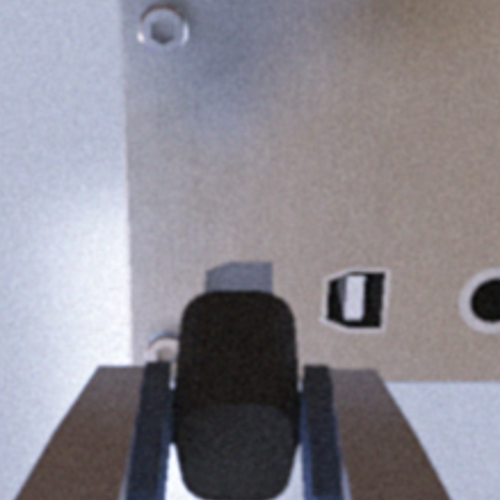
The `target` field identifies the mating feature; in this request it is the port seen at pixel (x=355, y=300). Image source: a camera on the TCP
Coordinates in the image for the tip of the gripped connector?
(238, 293)
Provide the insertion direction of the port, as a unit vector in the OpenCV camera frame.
[-0.03, -0.49, 0.87]
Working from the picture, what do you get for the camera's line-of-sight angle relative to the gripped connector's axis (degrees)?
25°
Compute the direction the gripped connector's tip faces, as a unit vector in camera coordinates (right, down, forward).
[0.01, -0.49, 0.87]
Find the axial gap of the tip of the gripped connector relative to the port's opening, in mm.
31.4 mm
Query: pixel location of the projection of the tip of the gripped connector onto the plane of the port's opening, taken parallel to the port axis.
(231, 194)
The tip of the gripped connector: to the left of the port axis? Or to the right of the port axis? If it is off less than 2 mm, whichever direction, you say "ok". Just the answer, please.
left
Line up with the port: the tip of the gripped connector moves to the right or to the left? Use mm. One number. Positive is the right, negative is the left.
14.0
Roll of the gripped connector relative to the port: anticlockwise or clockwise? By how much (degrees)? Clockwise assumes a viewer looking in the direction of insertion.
0°
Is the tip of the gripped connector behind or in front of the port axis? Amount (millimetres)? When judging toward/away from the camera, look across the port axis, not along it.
in front, 18.3 mm
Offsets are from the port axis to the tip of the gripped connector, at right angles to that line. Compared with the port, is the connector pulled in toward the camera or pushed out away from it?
Pulled in
